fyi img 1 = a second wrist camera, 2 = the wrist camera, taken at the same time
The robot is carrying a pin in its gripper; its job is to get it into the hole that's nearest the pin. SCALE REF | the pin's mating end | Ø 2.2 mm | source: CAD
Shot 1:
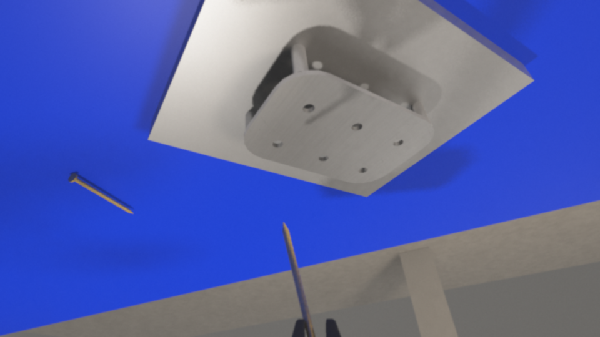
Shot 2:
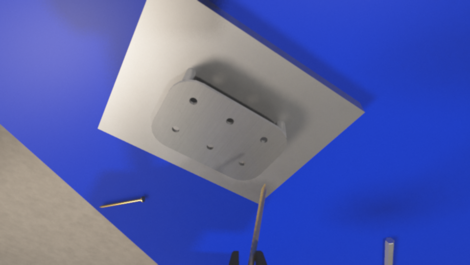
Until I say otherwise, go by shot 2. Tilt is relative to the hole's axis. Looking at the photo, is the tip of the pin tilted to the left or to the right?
To the right.
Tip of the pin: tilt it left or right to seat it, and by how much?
Left by 9°
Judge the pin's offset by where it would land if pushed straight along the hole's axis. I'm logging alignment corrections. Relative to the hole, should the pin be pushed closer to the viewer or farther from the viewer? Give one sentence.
It should be pushed farther from the viewer.
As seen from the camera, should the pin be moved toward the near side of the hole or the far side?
far
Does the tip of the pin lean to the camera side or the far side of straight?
It leans to the camera side, by 2°.
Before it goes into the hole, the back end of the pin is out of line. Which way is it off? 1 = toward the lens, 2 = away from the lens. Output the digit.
2
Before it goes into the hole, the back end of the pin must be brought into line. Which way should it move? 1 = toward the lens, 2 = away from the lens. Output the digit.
1
